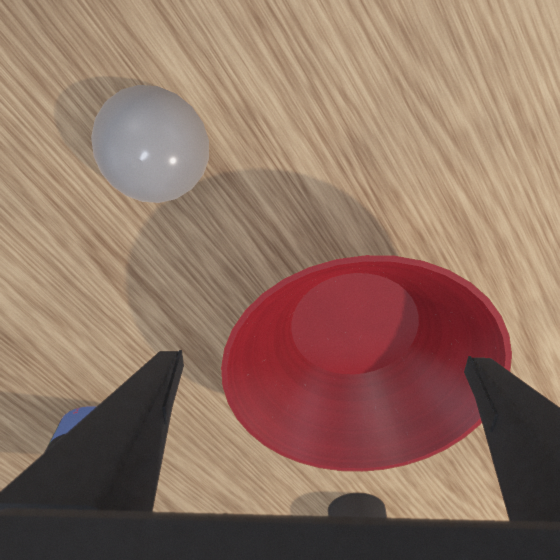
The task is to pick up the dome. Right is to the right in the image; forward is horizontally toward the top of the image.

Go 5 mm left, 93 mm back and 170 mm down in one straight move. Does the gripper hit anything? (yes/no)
yes
